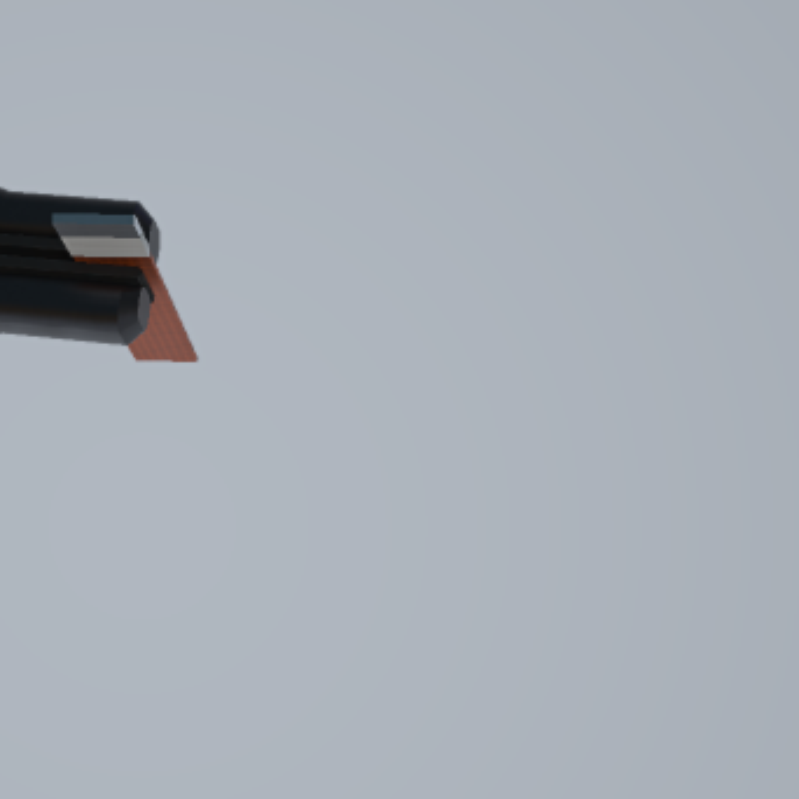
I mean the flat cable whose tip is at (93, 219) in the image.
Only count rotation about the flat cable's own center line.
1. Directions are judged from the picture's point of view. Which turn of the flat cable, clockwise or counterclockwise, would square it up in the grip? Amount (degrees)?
4° clockwise

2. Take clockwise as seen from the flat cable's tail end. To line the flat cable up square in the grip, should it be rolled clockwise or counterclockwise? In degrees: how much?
4° counterclockwise

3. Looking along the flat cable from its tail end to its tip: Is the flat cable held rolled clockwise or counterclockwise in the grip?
Clockwise
